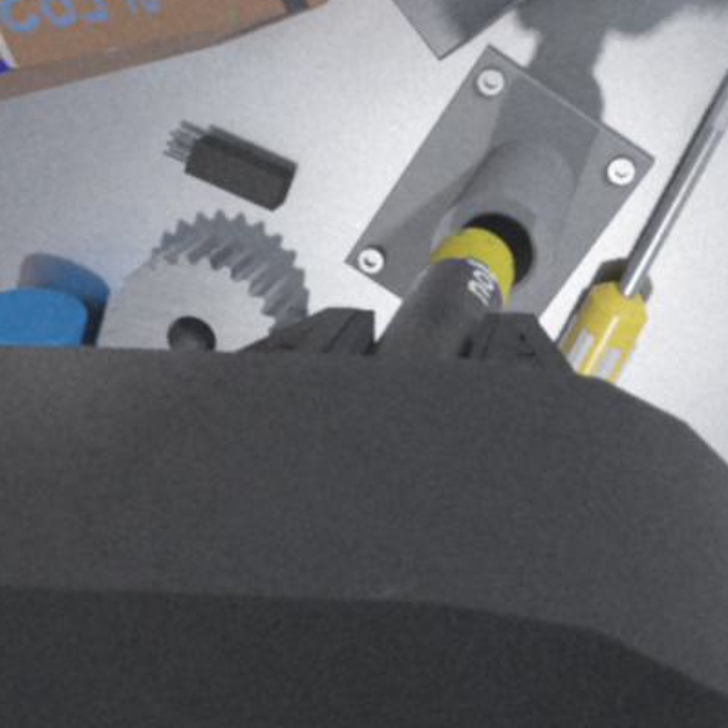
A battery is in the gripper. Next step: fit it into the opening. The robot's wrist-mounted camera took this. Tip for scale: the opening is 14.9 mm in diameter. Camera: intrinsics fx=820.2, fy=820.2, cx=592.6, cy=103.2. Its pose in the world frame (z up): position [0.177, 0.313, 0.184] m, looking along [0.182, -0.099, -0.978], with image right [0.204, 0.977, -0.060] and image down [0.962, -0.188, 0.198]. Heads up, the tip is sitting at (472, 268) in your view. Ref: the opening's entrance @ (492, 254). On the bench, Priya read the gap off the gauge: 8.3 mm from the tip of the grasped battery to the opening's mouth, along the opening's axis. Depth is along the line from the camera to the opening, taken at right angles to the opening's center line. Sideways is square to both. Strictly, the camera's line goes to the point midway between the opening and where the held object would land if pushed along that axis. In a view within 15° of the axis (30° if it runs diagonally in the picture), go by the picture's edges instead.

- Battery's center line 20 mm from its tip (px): (450, 315)
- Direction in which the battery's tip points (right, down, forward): [0.02, -0.15, 0.99]
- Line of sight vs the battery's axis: 22.1°
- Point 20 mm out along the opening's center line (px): (469, 302)
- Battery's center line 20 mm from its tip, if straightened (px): (444, 321)
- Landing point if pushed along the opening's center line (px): (481, 250)
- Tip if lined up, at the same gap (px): (483, 272)
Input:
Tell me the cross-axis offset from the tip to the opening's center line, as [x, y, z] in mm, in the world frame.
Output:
[1.2, 1.7, 0.0]
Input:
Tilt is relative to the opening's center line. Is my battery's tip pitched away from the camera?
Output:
Yes.
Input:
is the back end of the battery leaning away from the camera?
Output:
no
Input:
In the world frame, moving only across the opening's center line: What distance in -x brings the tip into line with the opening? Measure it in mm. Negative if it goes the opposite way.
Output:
-1.2
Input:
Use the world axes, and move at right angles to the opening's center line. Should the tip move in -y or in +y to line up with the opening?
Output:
+y
